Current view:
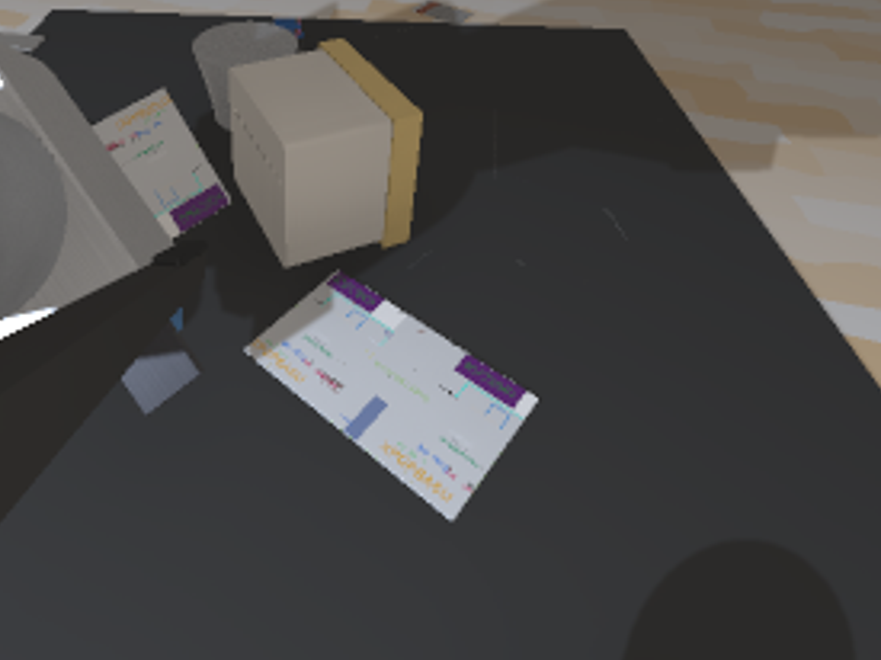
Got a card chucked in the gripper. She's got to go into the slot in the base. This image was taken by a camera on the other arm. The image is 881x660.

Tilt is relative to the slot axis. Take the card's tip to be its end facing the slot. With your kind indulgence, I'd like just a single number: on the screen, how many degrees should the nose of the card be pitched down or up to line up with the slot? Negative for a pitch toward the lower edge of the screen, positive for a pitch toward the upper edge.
-17°
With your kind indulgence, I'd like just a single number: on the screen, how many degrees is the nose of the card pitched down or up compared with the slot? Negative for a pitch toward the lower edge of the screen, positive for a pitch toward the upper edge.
+17°
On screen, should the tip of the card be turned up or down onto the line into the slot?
down
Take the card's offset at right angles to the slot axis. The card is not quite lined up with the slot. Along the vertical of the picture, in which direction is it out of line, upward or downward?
Upward
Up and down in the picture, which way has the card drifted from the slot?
Up
